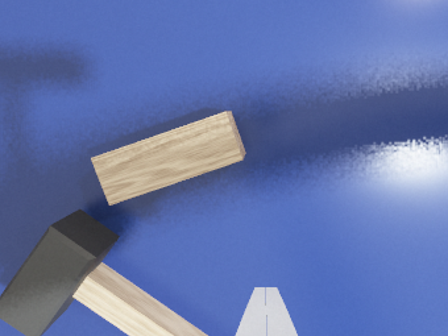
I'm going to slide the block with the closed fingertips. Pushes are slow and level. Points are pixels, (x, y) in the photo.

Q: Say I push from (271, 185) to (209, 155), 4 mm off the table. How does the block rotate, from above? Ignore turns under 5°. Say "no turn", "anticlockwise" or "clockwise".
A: anticlockwise

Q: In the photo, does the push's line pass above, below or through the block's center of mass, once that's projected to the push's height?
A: Above it

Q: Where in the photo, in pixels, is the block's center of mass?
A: (174, 155)

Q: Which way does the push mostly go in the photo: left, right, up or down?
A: left
